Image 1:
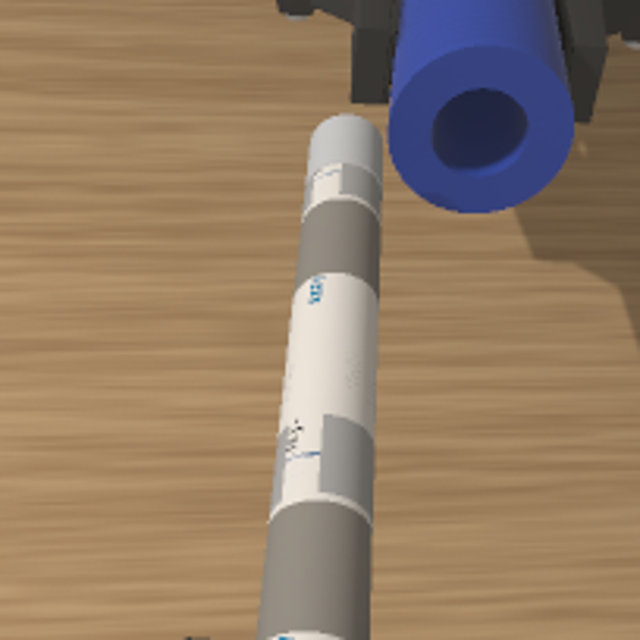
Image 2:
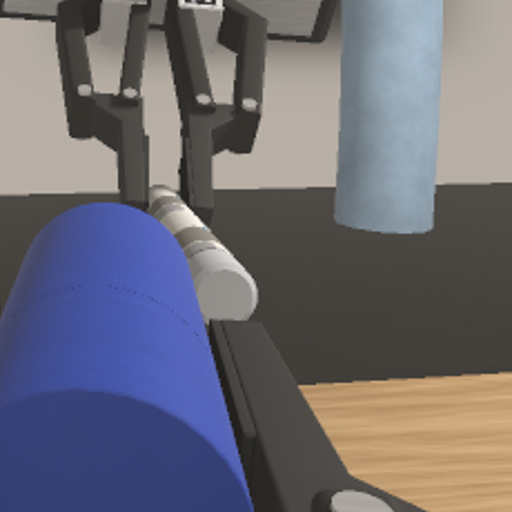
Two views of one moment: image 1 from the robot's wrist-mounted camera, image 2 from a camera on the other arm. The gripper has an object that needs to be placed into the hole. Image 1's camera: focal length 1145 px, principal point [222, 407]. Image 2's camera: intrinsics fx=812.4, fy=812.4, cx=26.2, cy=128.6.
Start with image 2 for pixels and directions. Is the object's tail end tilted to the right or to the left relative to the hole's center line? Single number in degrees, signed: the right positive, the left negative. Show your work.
Leading end at [224, 297]
50 mm back along its center line: [187, 243]
If it were straight, that would be at [198, 223]
The difference has a component of 13.0 px to the left
At about 4.37 px/mm, that's 13.0 / 4.37 = 3.0 mm
Its tail end leans asin(3.0 / 50) = 3° that way, so its leading end points to the right
Final answer: -3

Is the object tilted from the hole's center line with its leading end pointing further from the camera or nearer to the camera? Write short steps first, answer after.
Leading end at [224, 297]
50 mm back along its center line: [187, 243]
If it were straight, that would be at [198, 223]
The difference has a component of 18.2 px further from the camera
At about 4.19 px/mm, that's 18.2 / 4.19 = 4.3 mm
Its tail end leans asin(4.3 / 50) = 5° that way, so its leading end points nearer to the camera
Final answer: Nearer

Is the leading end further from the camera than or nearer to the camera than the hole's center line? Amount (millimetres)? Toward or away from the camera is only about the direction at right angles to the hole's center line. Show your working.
Image 2: leading end at [224, 297], hole at [105, 285]
Image 1: leading end at [346, 143], hole at [479, 133]
Let g be the gap along the axis, d the offset away from image 2's camera, and s the offset to the right in image 2
s ≈ 19.6 mm
In image 2 it looks -0.3 mm out along the axis: 0.32 g - 0.92 d + 0.21 s = -0.3
In image 1 it looks -0.5 mm out along the axis: 0.44 g + 0.82 d - 0.37 s = -0.5
Solving: g = 3.9 mm, d = 6.2 mm
Final answer: Further, 6.2 mm

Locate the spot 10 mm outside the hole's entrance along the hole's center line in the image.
[106, 267]

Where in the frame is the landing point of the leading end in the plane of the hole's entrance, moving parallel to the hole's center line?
[227, 305]

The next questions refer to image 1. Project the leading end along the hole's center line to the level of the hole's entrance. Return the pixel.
[348, 131]

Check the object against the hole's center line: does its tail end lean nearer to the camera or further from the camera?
Further

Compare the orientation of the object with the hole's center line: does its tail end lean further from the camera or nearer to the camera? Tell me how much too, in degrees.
Further, 6 degrees

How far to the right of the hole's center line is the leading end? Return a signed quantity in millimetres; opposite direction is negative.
-20.5
